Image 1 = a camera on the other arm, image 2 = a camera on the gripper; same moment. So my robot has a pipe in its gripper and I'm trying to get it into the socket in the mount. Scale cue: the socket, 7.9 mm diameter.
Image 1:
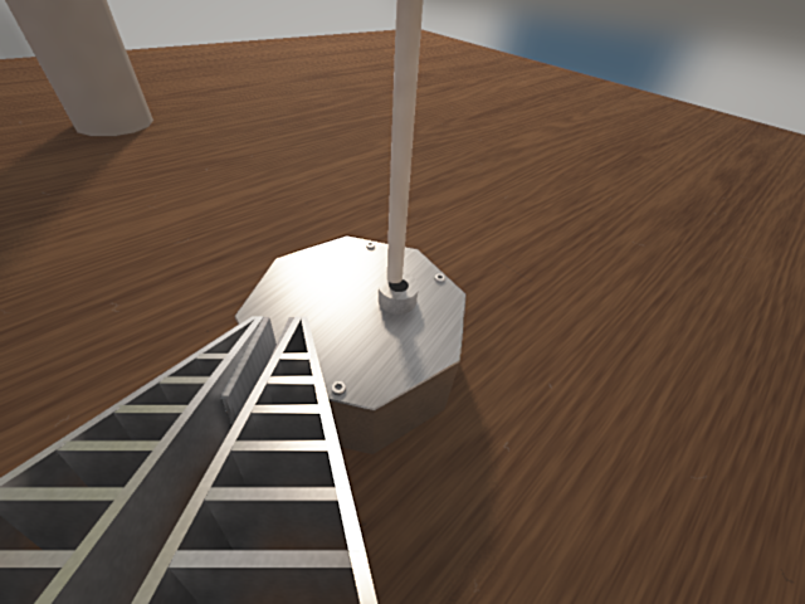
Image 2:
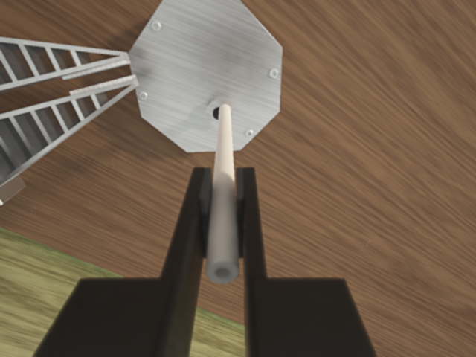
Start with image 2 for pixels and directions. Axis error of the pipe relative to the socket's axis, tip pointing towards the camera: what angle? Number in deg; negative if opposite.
-2

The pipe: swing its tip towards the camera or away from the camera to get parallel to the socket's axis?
towards

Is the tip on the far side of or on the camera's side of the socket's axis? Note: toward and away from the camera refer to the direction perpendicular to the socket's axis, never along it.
camera's side

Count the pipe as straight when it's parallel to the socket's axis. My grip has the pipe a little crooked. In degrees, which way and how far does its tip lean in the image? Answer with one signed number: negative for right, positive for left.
2°

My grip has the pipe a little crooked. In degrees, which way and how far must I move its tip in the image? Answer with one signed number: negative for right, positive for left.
-2°
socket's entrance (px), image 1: [398, 285]
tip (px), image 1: [394, 278]
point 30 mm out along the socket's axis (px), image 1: [404, 218]
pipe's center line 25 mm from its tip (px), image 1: [397, 222]
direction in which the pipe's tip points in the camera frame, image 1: [-0.06, 0.73, 0.68]
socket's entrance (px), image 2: [219, 113]
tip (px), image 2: [224, 109]
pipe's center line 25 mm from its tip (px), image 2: [224, 122]
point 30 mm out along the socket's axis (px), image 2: [215, 132]
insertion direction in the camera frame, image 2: [0.00, -0.50, 0.86]
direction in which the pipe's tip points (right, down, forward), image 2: [-0.04, -0.48, 0.88]
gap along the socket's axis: 0.0 cm
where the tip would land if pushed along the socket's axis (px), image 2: [224, 109]
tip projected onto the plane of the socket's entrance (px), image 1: [394, 278]
